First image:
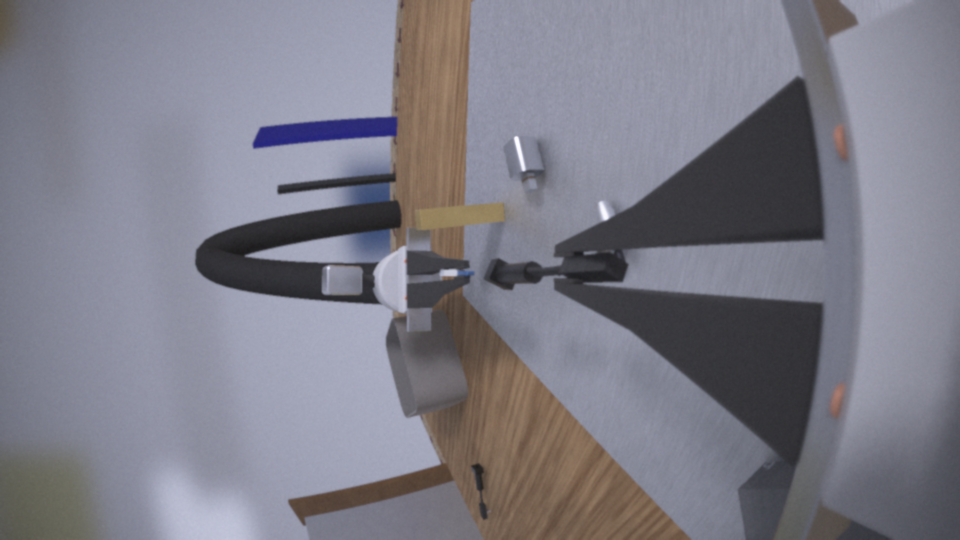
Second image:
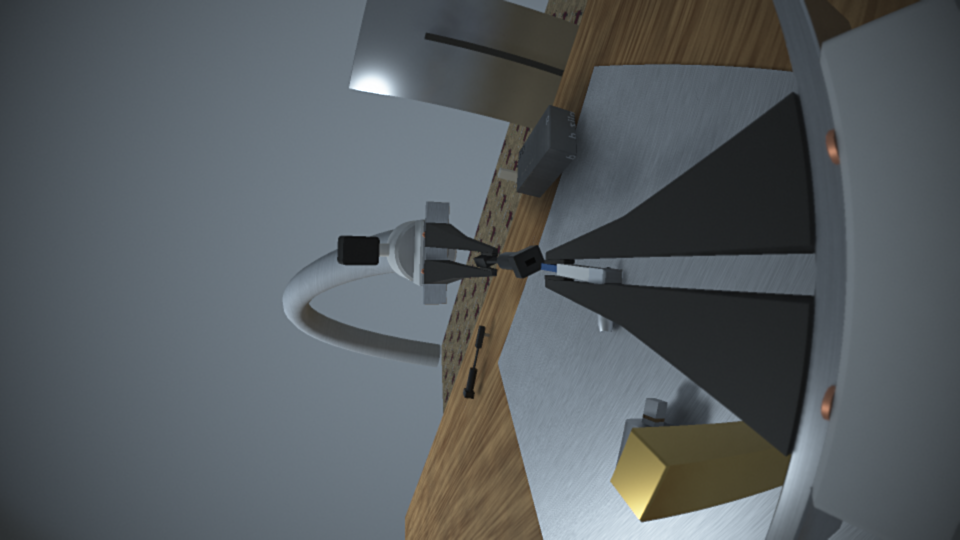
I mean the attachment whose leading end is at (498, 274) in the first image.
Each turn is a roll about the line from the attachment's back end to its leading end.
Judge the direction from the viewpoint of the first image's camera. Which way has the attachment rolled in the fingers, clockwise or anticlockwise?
Clockwise

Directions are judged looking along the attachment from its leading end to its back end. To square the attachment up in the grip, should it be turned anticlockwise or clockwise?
Clockwise

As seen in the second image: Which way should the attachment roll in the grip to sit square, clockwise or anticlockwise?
Clockwise

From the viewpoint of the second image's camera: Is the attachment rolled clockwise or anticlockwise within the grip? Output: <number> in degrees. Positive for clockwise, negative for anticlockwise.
-25
